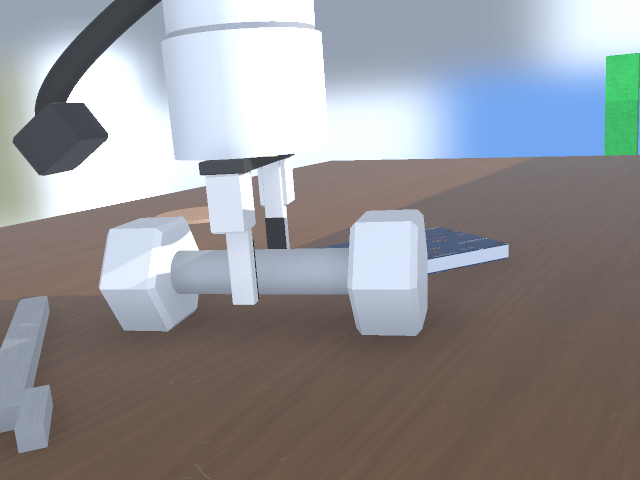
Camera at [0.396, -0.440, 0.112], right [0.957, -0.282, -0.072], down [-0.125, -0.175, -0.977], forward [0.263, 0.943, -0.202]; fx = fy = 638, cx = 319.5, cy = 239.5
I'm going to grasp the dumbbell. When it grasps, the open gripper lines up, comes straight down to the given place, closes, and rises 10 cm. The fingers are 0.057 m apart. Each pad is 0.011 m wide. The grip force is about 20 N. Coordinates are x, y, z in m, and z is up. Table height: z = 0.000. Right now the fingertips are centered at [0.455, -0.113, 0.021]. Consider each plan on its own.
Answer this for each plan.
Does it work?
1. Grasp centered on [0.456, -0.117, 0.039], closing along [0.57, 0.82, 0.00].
No.
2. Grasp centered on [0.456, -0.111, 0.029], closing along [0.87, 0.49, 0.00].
No.
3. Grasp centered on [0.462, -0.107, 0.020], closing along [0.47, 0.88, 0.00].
Yes.
